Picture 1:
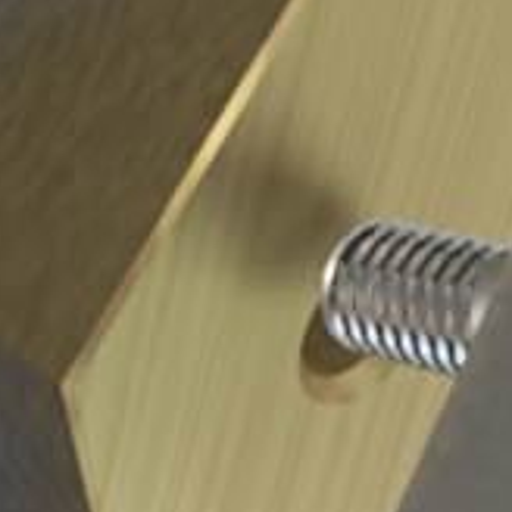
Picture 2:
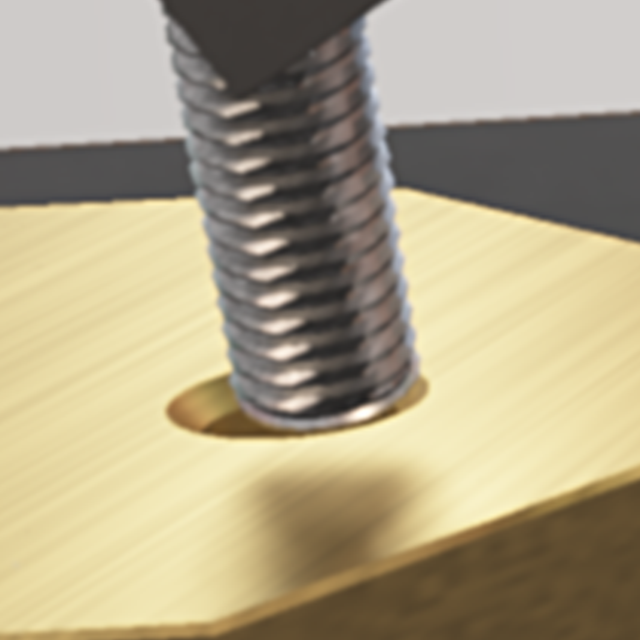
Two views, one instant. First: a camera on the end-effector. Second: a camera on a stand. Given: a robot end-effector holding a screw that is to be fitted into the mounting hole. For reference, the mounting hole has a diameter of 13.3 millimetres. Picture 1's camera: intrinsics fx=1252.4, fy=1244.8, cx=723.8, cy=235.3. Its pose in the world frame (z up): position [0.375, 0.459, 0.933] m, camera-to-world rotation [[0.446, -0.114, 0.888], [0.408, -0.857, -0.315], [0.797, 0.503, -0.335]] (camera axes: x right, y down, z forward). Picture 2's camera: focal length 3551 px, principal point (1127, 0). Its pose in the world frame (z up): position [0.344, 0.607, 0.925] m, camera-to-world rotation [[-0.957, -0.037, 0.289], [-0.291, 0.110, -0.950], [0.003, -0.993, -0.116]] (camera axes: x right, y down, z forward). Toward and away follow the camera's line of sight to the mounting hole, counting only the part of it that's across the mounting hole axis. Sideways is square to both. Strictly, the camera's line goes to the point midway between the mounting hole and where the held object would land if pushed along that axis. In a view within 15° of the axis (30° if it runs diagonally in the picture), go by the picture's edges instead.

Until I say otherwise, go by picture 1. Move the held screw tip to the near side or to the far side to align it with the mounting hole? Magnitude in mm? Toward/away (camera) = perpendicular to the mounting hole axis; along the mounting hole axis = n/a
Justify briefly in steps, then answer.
Picture 1: tip at (369, 282), mounting hole at (370, 323)
Picture 2: tip at (329, 384), mounting hole at (298, 398)
Let g be the gap along the axis, d the offset away from picture 1's camera, and s the offset downward in picture 1
s ≈ -3.0 mm
In picture 1 it looks -2.0 mm out along the axis: 0.84 g + 0.55 d + 0.01 s = -2.0
In picture 2 it looks 1.9 mm across the axis (right is positive): -0.5 d + 0.87 s = 1.9
Solving: g = 3.6 mm, d = -9.0 mm
=> 9.0 mm to the far side
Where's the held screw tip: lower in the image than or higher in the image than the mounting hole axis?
Higher
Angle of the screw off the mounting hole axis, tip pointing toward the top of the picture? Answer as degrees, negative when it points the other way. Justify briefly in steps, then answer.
Tip at (369, 282)
10 mm back along its center line: (457, 305)
If it were straight, that would be at (457, 334)
The difference has a component of 24.6 px toward the top of the picture
At about 12.23 px/mm, that's 24.6 / 12.23 = 2.0 mm
Its tail end leans asin(2.0 / 10) = 12° that way, so its tip points toward the bottom of the picture
=> -12
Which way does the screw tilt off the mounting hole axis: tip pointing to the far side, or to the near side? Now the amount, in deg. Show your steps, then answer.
If it were straight, the screw would be seen about 56° from end-on
It's seen about 46° from end-on
Its tail end leans 56 - 46 = 10° to the near side, so its tip points to the far side
=> 10 degrees to the far side
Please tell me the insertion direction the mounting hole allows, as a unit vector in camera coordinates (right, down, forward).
[-0.83, -0.42, 0.36]
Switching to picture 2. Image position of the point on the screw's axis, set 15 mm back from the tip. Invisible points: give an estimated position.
(293, 182)
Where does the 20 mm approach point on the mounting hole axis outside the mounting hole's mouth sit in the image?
(275, 105)
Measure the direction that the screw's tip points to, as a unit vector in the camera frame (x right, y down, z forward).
[0.04, 0.88, 0.47]
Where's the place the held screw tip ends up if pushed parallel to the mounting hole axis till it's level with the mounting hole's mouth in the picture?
(333, 439)
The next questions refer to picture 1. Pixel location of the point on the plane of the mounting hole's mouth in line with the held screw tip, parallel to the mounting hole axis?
(338, 264)
